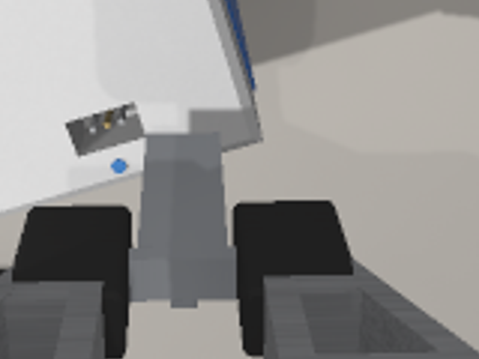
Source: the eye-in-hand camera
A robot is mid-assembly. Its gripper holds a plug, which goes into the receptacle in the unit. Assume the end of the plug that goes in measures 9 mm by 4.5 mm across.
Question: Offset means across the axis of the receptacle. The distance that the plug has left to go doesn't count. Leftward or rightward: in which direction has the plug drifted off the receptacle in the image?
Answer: Rightward
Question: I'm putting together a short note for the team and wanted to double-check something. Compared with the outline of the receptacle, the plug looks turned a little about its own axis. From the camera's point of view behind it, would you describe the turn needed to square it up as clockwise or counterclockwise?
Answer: Counterclockwise
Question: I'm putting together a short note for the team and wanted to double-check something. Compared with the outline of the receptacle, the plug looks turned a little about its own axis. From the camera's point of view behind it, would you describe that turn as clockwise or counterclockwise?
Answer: Clockwise
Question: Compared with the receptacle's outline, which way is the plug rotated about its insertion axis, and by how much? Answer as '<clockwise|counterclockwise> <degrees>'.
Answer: clockwise 16.6
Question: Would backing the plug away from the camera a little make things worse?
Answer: No
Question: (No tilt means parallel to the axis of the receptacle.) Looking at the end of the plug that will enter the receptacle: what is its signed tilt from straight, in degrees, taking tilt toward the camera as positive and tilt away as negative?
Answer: 6.3°
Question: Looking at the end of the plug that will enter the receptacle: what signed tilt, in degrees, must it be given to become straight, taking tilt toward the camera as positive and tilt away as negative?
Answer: -6.3°
